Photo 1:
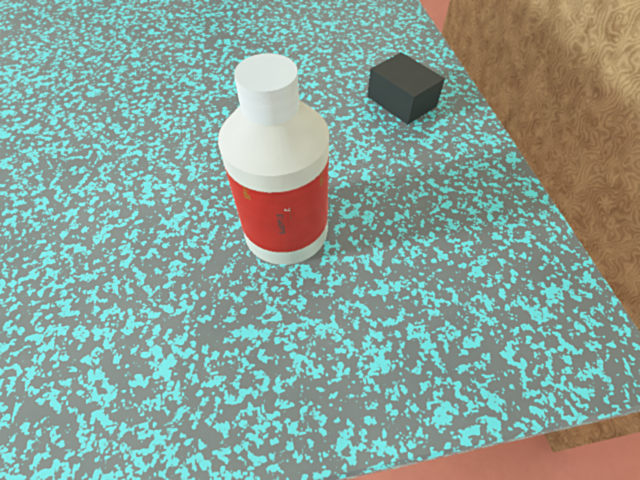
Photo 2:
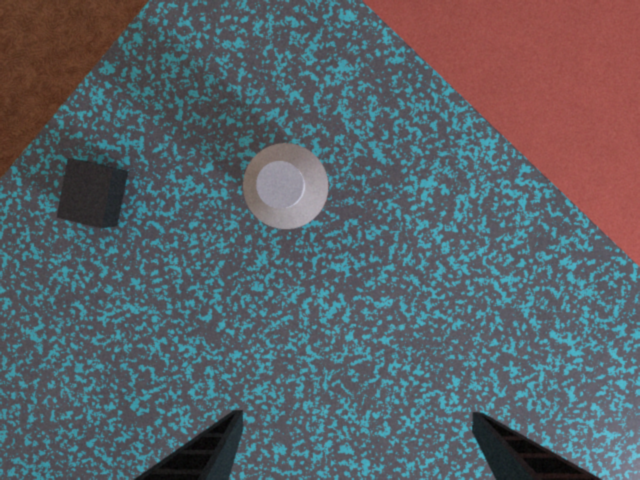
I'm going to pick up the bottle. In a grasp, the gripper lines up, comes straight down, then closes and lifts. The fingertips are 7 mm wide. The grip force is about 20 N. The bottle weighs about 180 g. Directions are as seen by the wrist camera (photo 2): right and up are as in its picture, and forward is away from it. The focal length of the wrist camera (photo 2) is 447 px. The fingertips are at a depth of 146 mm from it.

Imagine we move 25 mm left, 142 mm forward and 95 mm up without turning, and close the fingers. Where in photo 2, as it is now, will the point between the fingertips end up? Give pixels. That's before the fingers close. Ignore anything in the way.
(300, 185)

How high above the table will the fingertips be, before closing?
97 mm

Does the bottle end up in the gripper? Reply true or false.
true

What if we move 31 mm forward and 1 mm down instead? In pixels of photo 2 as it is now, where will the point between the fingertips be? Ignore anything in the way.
(350, 391)

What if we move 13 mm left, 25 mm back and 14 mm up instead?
(315, 405)

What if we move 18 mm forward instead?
(353, 401)
